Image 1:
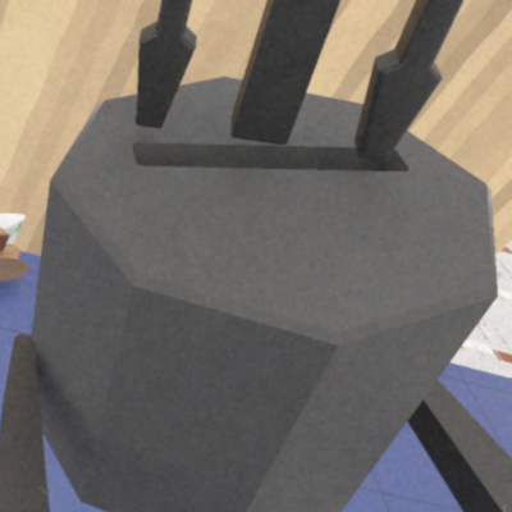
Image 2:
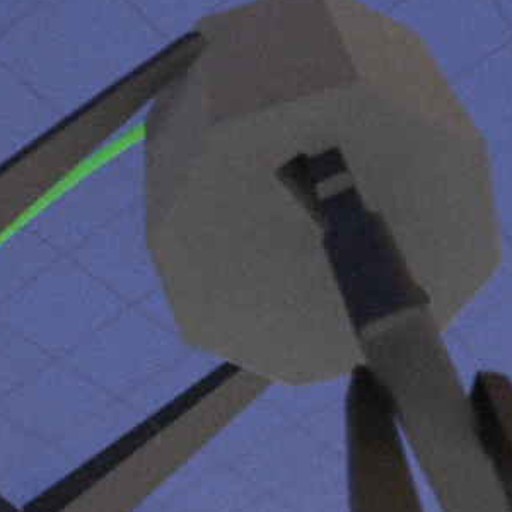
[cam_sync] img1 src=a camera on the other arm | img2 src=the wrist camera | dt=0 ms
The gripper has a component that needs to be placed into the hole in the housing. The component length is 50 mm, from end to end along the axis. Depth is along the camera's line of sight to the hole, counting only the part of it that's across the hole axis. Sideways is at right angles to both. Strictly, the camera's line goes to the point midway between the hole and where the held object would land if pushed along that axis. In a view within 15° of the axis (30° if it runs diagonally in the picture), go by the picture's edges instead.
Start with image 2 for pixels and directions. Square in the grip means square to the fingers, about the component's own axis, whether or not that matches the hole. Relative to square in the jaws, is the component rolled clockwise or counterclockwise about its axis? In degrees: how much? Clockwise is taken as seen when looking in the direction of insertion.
Counterclockwise, 30.8°
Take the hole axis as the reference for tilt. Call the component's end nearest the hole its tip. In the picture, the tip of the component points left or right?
left
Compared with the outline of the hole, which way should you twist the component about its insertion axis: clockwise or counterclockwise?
Twist it counterclockwise.
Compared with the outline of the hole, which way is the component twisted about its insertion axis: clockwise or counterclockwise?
It's twisted clockwise.
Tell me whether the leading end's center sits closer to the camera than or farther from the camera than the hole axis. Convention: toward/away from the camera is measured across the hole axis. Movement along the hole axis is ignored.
Closer
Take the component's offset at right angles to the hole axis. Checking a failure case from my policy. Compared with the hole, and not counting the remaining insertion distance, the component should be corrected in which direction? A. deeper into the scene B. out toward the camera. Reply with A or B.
A
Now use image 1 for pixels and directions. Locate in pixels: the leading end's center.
(257, 133)
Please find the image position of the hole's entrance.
(267, 156)
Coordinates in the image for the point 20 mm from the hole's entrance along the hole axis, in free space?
(317, 17)
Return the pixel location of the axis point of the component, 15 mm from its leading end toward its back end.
(293, 27)
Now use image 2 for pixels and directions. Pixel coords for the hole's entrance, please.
(355, 239)
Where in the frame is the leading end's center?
(359, 235)
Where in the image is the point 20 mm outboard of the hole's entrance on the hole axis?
(377, 309)
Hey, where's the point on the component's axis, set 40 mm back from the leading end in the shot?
(426, 393)
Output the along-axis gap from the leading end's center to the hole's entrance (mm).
2.8 mm
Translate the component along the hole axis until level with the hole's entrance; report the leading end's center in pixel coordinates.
(356, 226)
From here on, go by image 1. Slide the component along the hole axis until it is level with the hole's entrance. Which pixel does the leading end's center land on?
(251, 150)
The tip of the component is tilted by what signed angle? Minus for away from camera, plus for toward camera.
+2.5°
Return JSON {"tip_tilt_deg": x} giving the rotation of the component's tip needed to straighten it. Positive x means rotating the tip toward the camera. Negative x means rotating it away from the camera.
{"tip_tilt_deg": -2.5}
